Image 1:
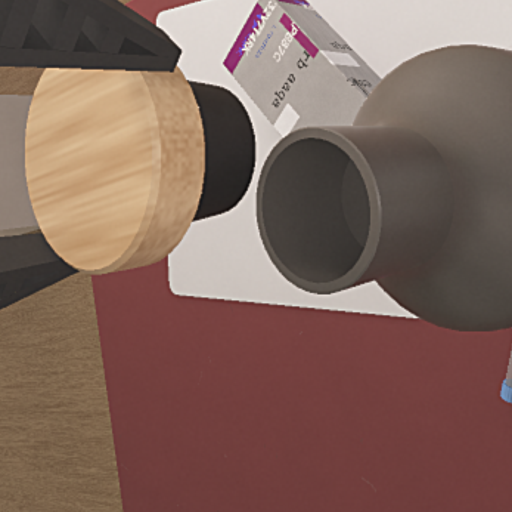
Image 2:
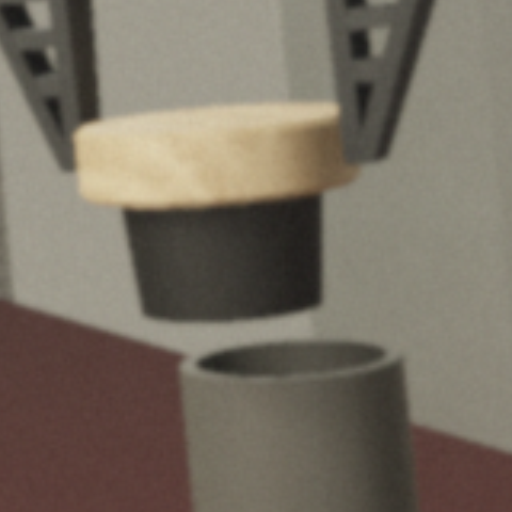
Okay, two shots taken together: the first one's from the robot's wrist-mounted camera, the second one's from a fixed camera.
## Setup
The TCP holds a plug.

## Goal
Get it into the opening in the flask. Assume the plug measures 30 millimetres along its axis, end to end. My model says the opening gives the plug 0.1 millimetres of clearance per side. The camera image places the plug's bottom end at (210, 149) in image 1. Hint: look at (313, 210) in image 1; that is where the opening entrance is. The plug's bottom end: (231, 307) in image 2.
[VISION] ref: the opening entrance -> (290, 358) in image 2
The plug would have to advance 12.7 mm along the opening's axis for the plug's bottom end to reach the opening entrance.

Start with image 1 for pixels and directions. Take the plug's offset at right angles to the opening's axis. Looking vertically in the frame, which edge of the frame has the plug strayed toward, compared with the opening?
The top edge
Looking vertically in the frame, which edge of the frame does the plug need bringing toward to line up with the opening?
The bottom edge
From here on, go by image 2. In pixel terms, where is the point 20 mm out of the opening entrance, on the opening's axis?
(278, 239)
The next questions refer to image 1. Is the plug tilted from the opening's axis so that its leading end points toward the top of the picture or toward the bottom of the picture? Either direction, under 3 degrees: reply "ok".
ok
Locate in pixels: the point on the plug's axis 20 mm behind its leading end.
(131, 153)
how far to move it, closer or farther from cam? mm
closer, 17 mm
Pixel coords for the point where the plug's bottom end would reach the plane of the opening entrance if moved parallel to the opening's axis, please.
(253, 148)
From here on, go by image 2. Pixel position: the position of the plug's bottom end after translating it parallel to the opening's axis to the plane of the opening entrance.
(239, 386)
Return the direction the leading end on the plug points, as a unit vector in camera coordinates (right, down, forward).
[0.09, 1.00, -0.03]
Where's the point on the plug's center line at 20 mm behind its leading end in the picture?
(219, 182)
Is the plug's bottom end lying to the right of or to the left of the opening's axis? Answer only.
left
